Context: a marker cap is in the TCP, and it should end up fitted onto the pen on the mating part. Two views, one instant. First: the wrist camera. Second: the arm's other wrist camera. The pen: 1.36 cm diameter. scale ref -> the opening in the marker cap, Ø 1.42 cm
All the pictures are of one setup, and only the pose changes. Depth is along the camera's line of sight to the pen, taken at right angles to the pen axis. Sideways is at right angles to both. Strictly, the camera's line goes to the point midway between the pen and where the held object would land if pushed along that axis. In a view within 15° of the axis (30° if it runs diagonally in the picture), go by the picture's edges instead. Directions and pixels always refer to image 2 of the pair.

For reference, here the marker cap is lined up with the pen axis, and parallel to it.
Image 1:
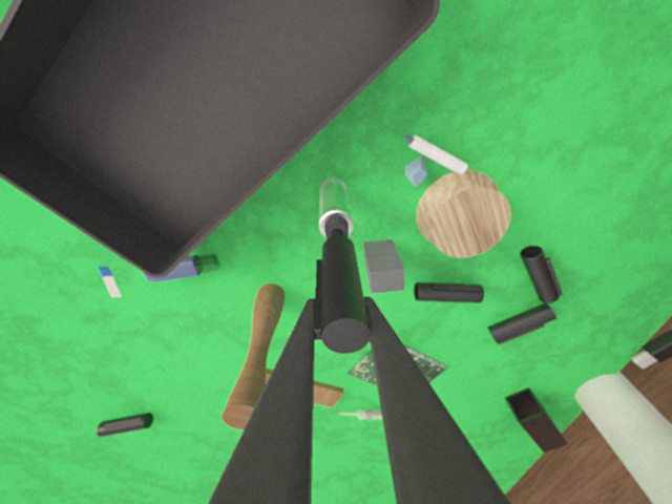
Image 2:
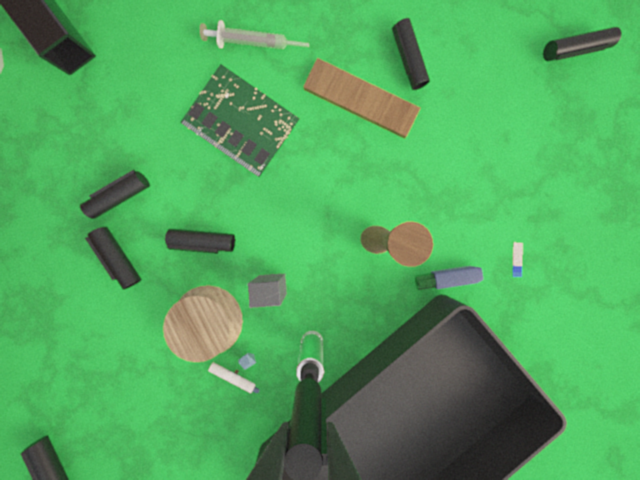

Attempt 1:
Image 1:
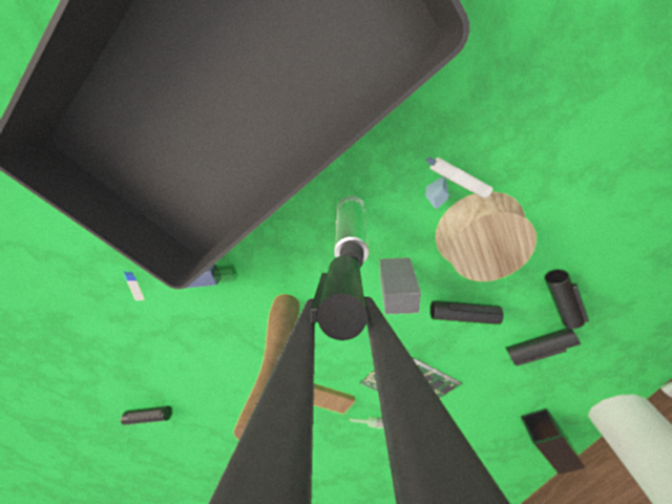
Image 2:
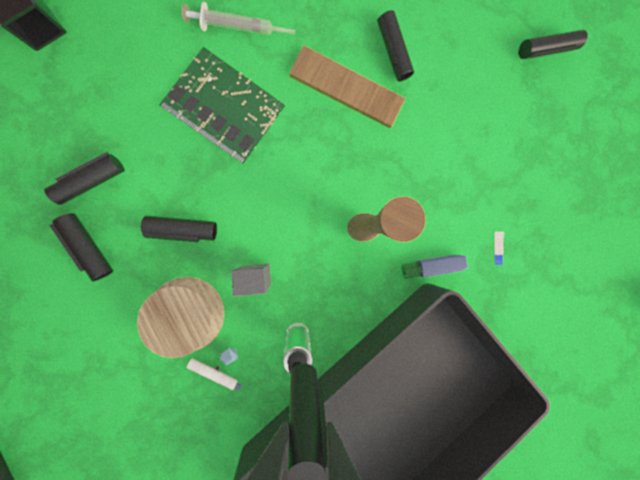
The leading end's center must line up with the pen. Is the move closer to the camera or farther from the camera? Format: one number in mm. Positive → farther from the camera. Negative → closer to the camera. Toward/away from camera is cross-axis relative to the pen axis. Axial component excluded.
-0.5

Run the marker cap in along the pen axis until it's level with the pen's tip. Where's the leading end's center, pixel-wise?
(303, 371)

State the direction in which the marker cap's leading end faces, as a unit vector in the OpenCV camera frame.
[-0.07, -0.33, 0.94]

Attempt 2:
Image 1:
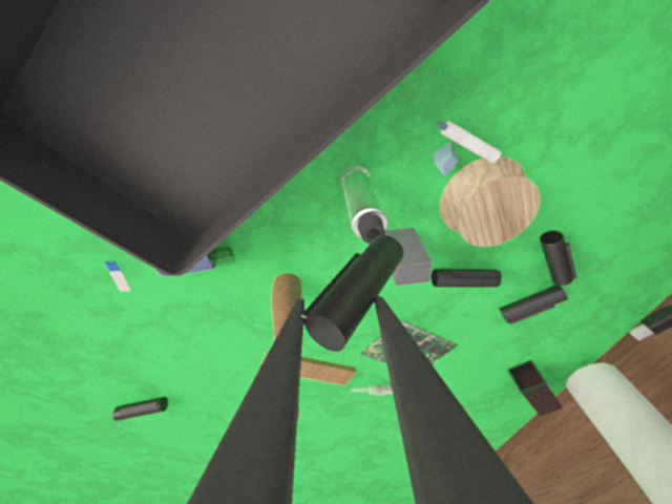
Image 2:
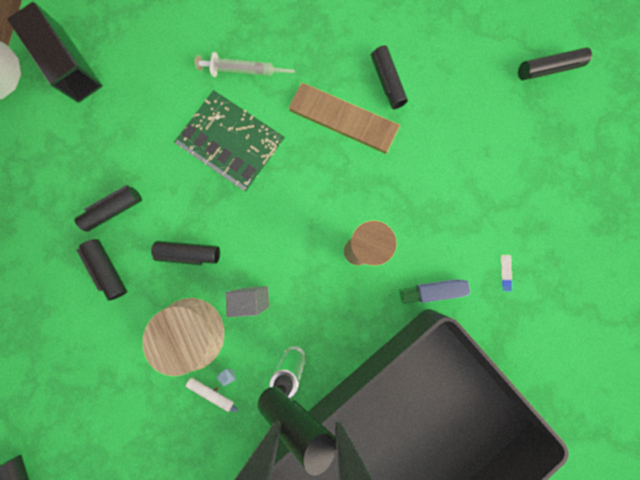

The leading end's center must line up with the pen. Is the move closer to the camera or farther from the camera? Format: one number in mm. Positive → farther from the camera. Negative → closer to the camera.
-2.0

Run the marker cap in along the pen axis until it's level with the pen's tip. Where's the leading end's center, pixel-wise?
(272, 394)

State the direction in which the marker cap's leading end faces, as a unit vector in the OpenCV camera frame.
[-0.54, 0.07, 0.84]

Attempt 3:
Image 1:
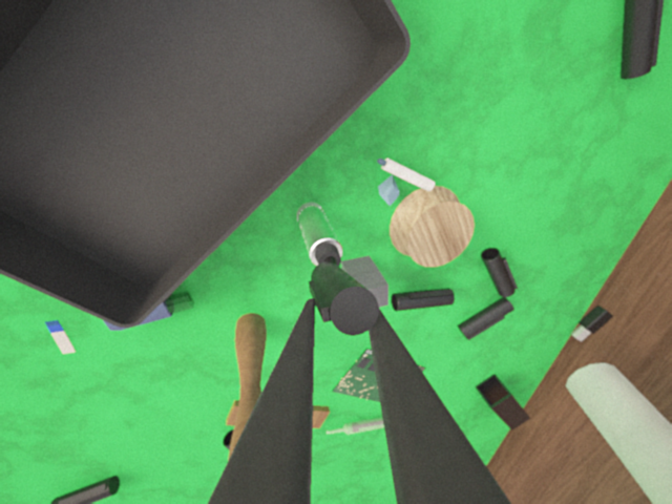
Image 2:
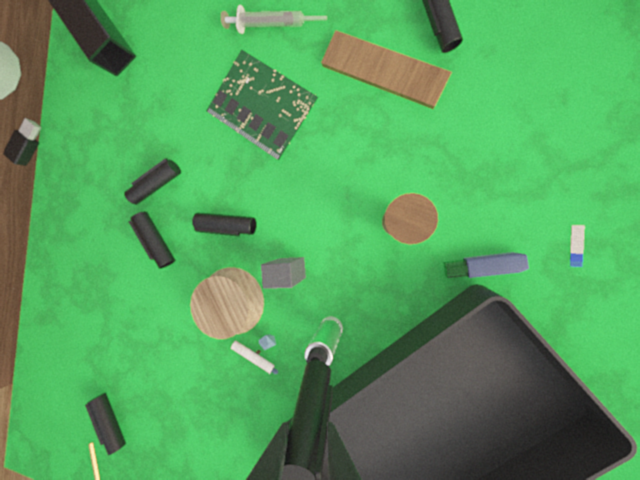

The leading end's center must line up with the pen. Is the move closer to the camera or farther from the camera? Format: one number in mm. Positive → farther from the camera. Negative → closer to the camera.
2.9

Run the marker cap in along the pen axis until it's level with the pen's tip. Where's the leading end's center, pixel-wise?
(320, 364)

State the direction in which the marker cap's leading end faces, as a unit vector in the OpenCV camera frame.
[0.16, -0.41, 0.90]

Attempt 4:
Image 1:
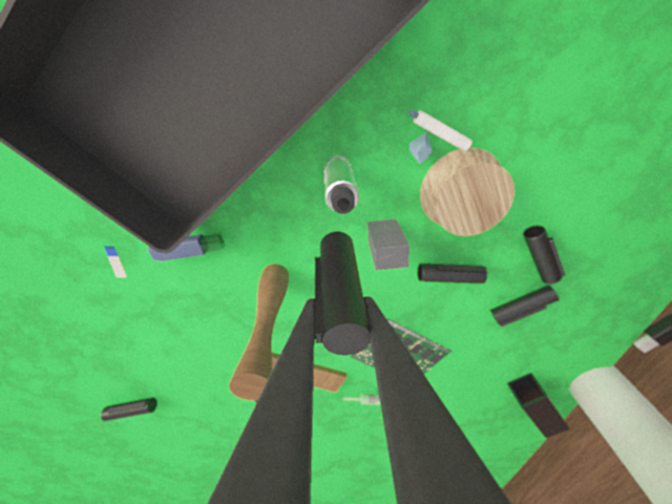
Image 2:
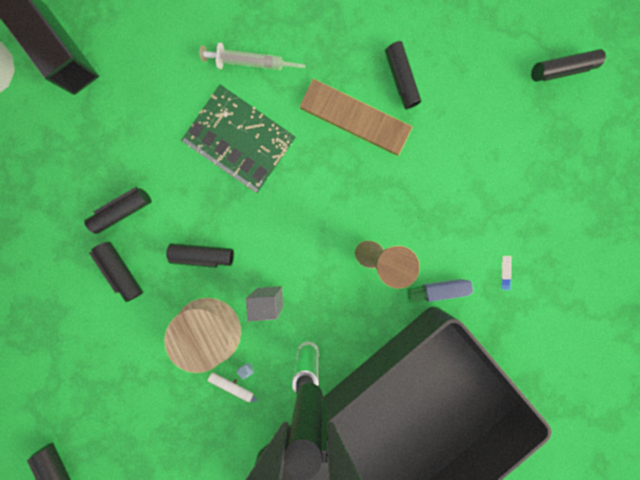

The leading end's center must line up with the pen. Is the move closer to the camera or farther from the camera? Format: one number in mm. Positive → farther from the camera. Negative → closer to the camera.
10.7

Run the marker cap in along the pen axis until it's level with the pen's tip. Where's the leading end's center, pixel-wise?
(310, 379)

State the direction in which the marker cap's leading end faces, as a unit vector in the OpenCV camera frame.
[0.02, 0.08, 1.00]

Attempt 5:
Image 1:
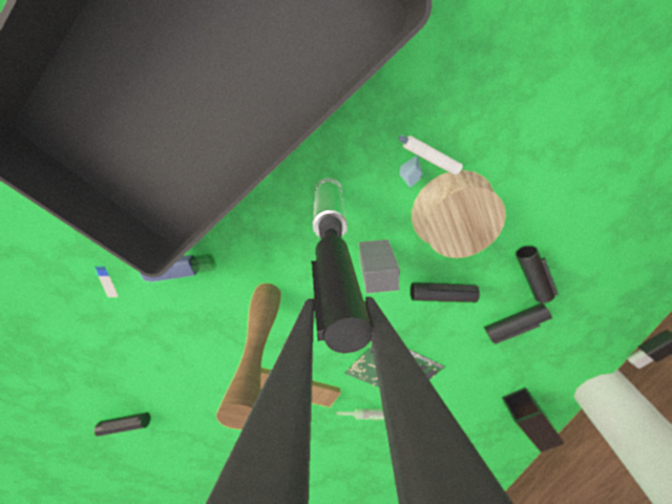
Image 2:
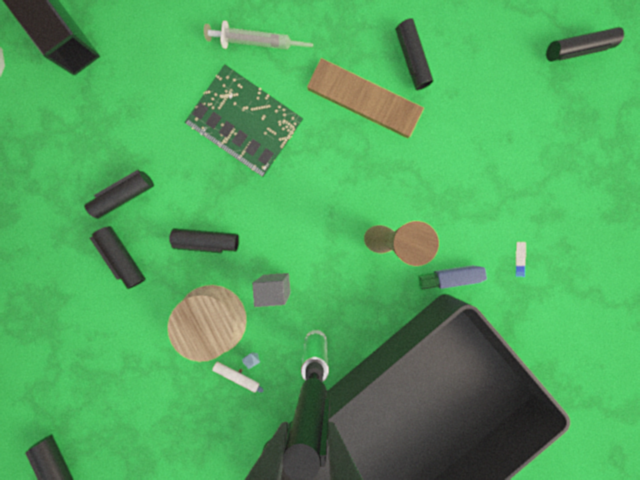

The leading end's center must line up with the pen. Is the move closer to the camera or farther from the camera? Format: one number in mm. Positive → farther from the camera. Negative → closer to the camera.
-0.1

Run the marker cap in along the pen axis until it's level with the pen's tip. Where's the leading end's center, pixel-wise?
(314, 381)

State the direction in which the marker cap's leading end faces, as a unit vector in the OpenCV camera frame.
[0.07, 0.00, 1.00]
